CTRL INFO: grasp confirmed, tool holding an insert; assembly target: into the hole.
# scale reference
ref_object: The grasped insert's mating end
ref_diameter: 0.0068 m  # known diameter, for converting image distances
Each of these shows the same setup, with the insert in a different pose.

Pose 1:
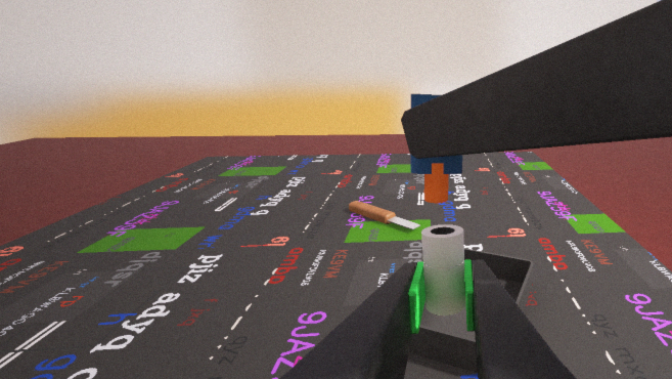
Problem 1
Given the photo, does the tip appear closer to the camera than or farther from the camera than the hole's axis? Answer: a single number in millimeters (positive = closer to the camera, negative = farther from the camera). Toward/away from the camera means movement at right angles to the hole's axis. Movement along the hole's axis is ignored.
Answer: +2
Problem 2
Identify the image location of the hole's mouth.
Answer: x=442, y=230
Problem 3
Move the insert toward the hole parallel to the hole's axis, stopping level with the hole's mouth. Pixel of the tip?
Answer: x=437, y=232

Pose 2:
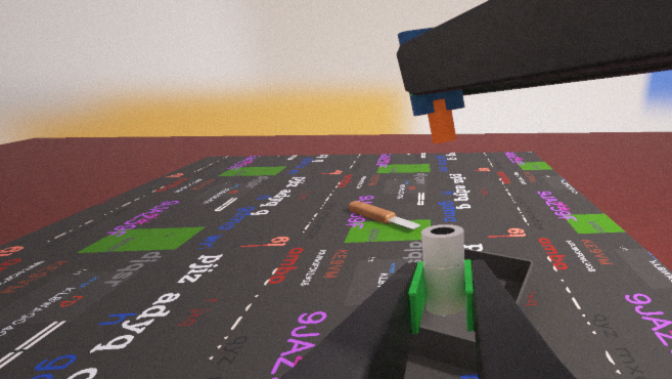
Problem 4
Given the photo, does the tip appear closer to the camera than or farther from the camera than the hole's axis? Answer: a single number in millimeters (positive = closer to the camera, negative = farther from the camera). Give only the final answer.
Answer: +1
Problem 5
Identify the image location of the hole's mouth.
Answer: x=442, y=230
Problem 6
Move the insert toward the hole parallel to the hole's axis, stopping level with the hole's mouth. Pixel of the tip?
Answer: x=448, y=231

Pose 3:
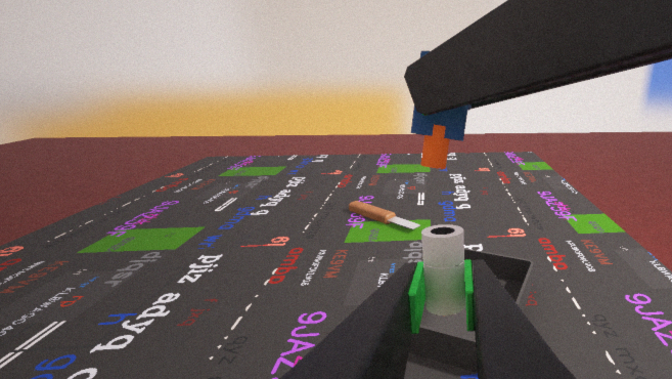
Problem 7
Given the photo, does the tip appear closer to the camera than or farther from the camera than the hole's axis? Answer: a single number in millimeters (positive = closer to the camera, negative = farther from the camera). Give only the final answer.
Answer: +4
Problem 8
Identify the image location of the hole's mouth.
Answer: x=442, y=230
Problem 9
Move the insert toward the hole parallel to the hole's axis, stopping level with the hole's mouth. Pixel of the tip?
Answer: x=436, y=235

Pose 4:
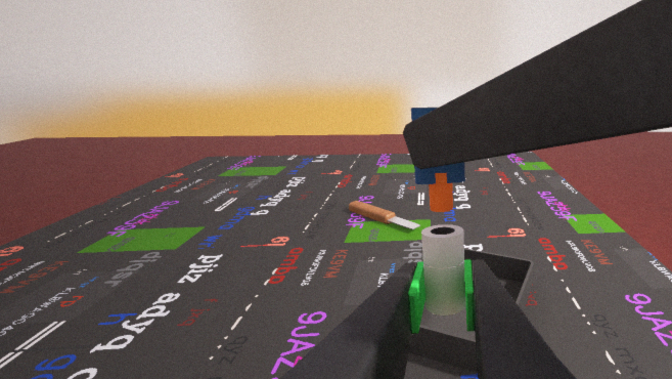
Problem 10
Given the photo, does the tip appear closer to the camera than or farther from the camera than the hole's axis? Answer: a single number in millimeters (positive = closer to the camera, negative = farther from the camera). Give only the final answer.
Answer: 0
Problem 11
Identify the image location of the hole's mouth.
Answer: x=442, y=230
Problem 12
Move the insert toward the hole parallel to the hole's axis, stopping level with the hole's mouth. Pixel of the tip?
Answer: x=442, y=230

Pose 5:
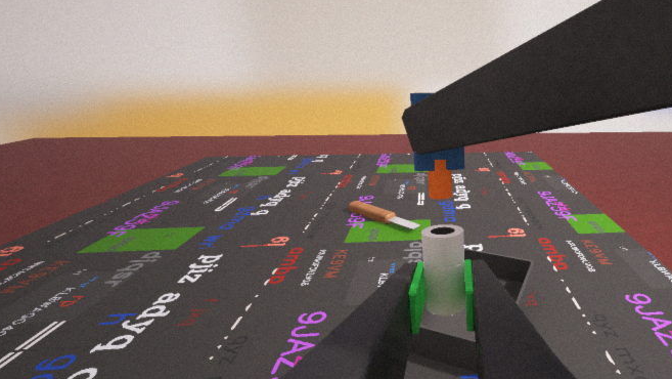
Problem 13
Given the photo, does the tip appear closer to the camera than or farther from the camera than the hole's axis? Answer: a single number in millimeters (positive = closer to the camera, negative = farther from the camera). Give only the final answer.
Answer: 0
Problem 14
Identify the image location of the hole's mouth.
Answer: x=442, y=230
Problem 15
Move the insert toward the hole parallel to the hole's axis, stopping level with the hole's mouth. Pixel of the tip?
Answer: x=442, y=230

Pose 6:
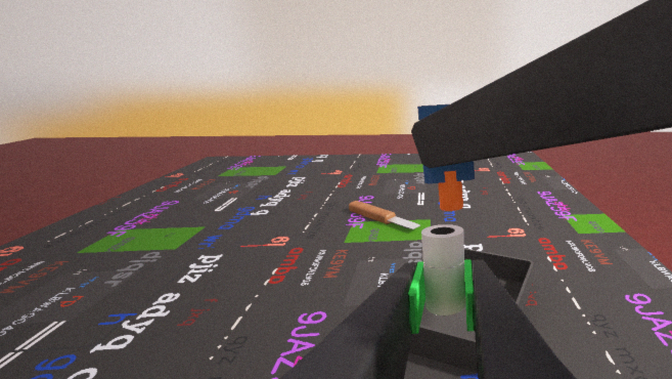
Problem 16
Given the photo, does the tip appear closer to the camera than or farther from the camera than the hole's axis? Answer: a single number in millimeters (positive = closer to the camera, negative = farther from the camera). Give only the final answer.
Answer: +2
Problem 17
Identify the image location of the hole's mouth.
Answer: x=442, y=230
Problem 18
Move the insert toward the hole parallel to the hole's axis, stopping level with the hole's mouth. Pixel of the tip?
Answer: x=452, y=232

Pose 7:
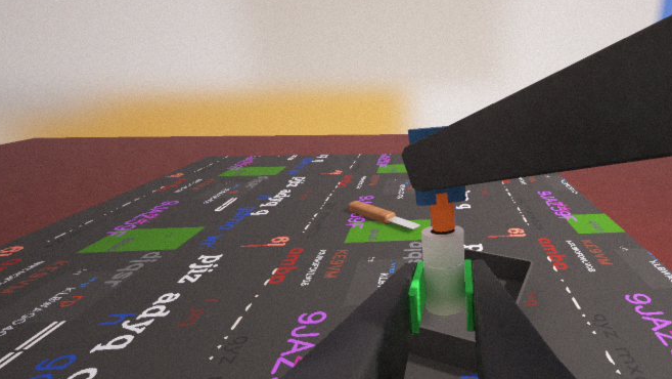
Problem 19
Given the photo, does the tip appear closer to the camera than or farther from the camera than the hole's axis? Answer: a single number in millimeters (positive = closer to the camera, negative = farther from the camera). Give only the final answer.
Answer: +2
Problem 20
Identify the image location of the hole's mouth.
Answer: x=442, y=230
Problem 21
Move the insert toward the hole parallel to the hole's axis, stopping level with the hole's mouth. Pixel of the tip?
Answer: x=444, y=232
